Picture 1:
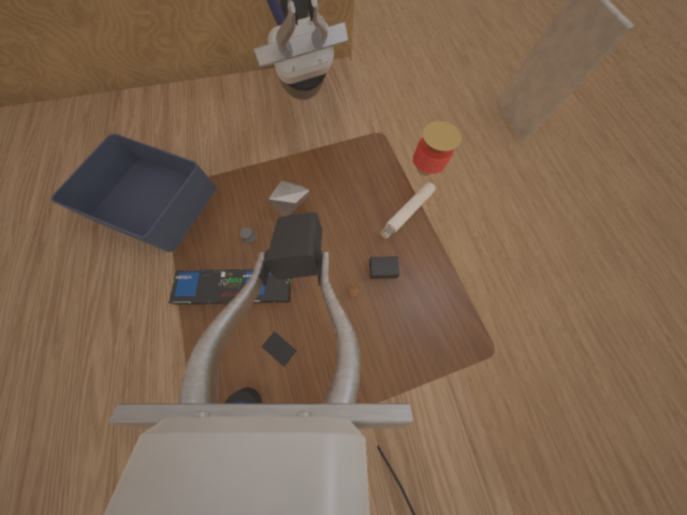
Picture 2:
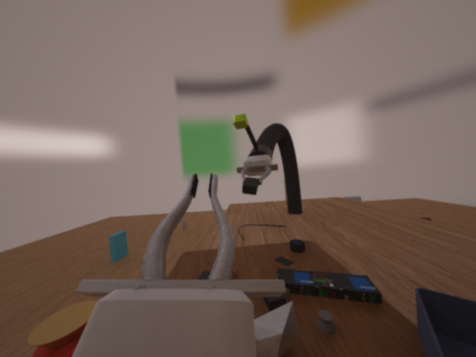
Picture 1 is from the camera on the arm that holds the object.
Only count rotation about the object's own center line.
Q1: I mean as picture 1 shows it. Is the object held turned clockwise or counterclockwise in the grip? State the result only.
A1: Counterclockwise
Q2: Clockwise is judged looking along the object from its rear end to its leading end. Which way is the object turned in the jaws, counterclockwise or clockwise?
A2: Counterclockwise
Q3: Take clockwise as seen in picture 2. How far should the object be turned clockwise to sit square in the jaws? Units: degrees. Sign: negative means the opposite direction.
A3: -11
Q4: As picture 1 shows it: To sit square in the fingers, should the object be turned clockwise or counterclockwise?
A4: Clockwise
